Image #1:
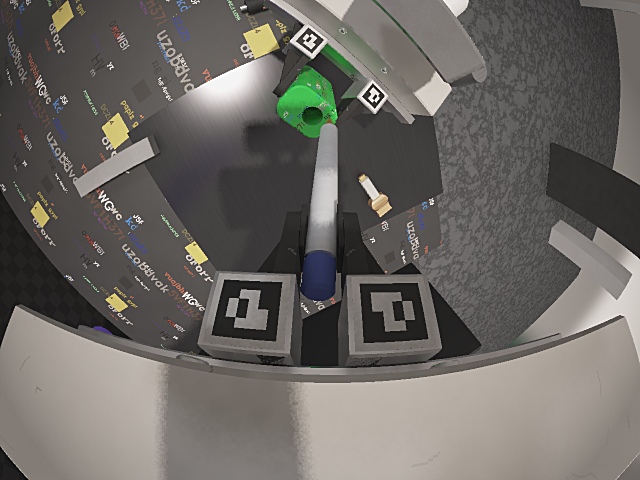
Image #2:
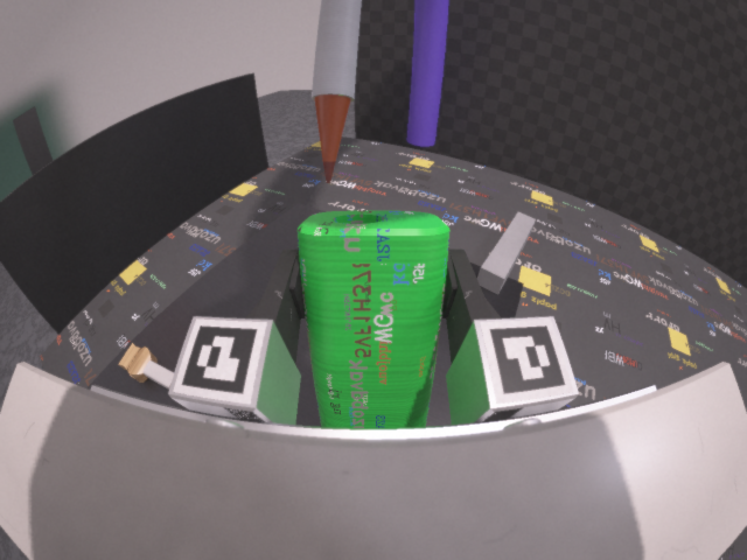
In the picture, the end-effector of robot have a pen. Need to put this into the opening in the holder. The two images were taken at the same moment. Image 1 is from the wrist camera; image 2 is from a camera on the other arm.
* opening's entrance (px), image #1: x=312, y=116
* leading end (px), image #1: x=329, y=117
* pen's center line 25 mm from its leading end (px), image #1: x=328, y=137
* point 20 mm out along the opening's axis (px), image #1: x=311, y=130
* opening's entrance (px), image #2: x=358, y=218
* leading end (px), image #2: x=328, y=183
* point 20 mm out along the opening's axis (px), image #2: x=357, y=131
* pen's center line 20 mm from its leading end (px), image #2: x=333, y=86
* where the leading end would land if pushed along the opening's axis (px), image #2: x=329, y=226
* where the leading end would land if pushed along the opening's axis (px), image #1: x=329, y=112
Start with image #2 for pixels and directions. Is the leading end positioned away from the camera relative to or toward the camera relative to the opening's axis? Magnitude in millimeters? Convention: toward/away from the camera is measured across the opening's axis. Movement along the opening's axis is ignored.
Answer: 8 mm toward
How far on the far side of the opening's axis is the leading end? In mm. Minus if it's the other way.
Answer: -8
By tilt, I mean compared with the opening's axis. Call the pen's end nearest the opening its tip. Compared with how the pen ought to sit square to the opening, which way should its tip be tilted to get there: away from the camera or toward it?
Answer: Away from the camera
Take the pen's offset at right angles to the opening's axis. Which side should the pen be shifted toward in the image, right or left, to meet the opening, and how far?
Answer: Right, 6 mm
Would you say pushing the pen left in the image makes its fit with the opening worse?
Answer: Yes
